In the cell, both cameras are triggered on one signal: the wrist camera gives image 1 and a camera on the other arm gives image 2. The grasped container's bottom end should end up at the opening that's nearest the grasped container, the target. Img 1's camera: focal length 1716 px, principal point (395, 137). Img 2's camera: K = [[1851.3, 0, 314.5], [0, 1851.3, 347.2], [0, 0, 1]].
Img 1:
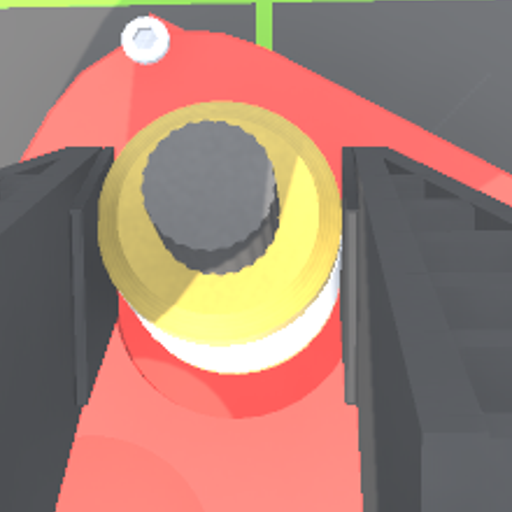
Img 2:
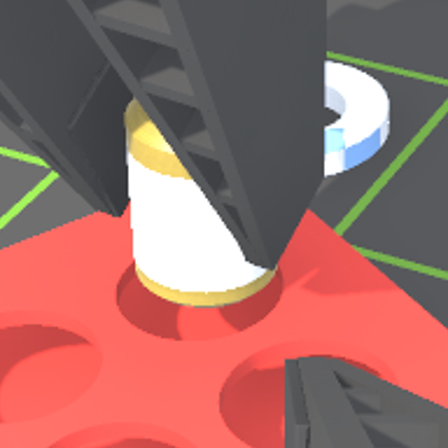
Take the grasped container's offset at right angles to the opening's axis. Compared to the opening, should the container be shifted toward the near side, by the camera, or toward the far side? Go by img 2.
Toward the near side, 2 mm.

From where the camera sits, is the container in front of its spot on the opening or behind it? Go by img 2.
behind

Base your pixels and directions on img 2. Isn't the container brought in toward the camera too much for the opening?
No

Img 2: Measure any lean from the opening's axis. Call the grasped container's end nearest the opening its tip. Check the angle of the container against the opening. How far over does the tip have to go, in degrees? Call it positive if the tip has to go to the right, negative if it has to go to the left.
+3°

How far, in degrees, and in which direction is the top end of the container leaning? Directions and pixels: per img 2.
3° to the right

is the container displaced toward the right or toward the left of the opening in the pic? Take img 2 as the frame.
toward the right

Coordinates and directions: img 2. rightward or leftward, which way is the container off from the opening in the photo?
rightward

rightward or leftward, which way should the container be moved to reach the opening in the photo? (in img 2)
leftward
